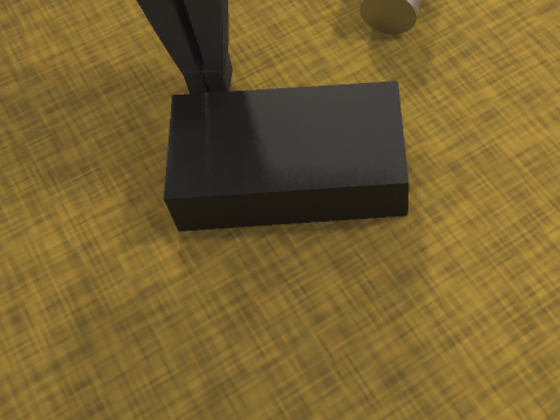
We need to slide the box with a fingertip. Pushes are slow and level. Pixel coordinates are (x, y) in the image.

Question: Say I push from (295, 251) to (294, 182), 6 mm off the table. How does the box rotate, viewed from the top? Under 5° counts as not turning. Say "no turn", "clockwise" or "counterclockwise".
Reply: no turn

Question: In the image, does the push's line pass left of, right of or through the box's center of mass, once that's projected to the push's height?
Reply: Through it

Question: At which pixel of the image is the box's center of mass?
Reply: (289, 155)

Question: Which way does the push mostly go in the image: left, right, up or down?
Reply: up
